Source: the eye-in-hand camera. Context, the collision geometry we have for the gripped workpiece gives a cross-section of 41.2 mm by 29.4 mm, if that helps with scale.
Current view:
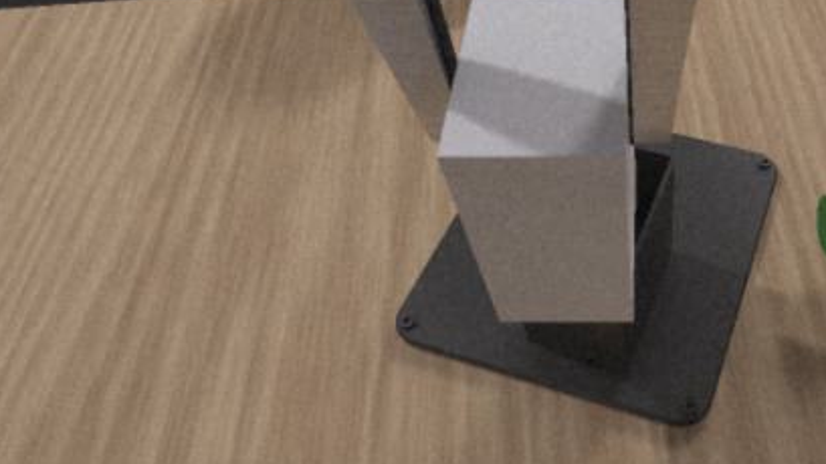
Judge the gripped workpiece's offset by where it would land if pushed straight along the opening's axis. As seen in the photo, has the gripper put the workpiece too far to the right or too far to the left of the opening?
It has put it too far to the left.

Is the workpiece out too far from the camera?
No

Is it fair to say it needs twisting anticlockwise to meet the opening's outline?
No

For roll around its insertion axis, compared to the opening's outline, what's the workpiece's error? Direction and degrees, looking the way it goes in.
Counterclockwise 18°

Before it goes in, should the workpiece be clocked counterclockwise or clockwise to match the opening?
clockwise
